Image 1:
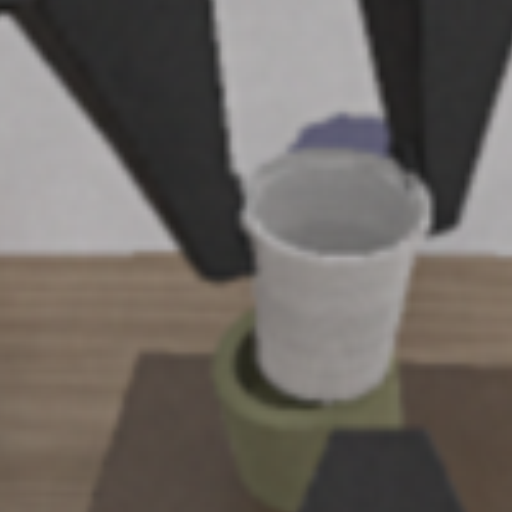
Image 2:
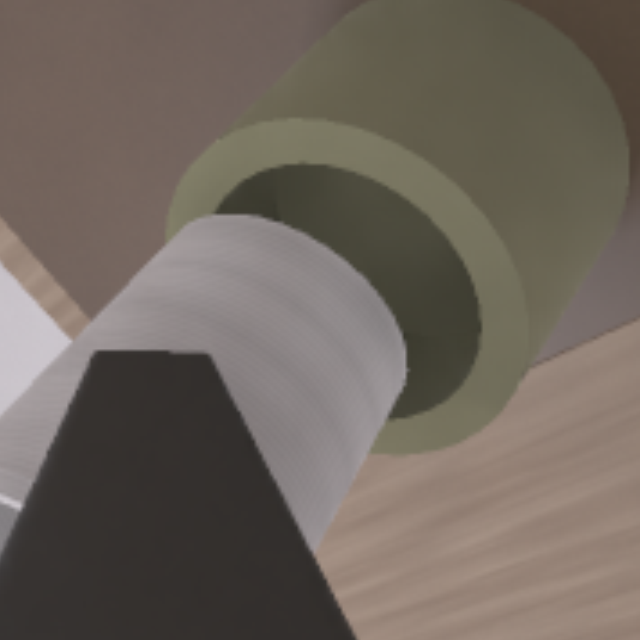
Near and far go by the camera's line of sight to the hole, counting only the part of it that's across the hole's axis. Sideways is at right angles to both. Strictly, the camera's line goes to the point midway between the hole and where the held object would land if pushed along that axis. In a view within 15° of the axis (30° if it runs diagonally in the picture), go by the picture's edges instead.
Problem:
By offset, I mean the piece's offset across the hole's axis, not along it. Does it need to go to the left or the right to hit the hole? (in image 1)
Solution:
left
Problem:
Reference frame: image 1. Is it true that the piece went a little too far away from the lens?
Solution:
No
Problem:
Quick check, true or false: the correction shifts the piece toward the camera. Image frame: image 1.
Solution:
False
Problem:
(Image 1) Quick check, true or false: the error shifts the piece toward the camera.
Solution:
True
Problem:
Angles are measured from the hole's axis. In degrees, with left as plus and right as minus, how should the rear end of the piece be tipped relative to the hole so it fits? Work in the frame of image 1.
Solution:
+10°
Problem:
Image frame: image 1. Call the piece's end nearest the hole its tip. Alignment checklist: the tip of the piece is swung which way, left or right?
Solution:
left
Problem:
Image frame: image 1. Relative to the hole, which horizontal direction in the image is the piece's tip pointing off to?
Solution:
Left
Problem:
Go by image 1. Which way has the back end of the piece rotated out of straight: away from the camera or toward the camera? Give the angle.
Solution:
Away from the camera, 3°
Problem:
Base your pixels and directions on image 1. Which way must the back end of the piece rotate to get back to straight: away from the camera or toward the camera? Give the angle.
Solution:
Toward the camera, 3°
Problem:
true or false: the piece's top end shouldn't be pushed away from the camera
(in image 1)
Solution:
true
